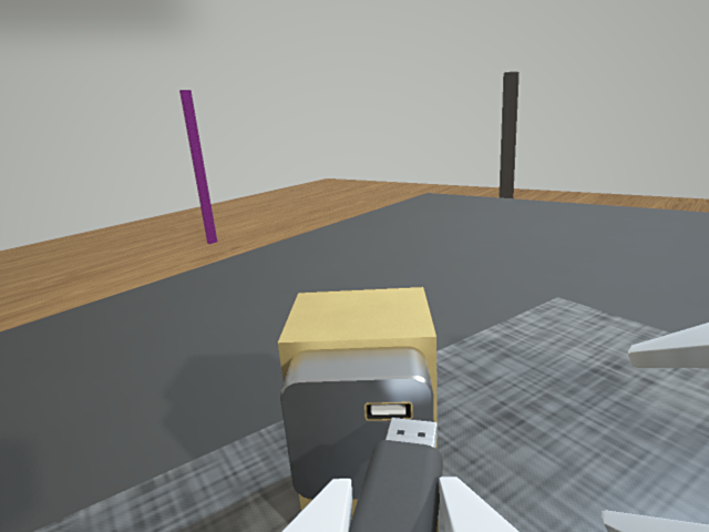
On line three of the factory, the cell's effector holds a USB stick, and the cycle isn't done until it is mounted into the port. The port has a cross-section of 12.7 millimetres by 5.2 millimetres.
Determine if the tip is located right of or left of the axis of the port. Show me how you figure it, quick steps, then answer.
Tip at (414, 426), port at (388, 411)
Gap along the axis ≈ 7.4 mm
Pushed straight in, it lands at (412, 409)
Its miss has a component of 23.6 px right
Scale that way ≈ 3.55 px/mm
Offset = 23.6 / 3.55 = 6.6 mm
Answer: right
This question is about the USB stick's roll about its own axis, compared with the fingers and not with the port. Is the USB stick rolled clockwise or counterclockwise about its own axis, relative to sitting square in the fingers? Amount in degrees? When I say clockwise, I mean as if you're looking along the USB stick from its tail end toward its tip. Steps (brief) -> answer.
Across its tip, its midline runs from (392, 424) to (437, 429)
Square in the fingers, that would run from (392, 424) to (437, 429)
So it's rolled about 0°
Answer: 0 degrees
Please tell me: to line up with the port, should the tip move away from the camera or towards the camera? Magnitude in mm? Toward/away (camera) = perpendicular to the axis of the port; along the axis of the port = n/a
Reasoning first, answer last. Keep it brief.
Tip at (414, 426), port at (388, 411)
Gap along the axis ≈ 7.4 mm
Pushed straight in, it lands at (412, 409)
Its miss has a component of 0.6 px towards the camera
Scale that way ≈ 2.97 px/mm
Offset = 0.6 / 2.97 = 0.2 mm
Answer: 0.2 mm away
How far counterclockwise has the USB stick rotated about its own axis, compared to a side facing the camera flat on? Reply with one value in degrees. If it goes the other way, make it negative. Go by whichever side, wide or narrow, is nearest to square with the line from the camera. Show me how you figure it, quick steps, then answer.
Across its tip, its midline runs from (392, 424) to (437, 429)
Square to the camera, that would run from (392, 420) to (436, 432)
So it's rolled about 11° counterclockwise
Answer: 11
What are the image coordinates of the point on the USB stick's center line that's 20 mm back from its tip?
(402, 482)
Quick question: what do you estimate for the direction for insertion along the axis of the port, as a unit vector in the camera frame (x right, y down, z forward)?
[0.05, -0.33, 0.94]
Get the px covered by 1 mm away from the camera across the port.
3.0
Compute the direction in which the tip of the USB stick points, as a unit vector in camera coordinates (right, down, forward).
[0.26, -0.32, 0.91]
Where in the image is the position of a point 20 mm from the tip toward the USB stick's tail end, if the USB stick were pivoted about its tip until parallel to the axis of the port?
(421, 484)
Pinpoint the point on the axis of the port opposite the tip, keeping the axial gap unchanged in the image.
(389, 428)
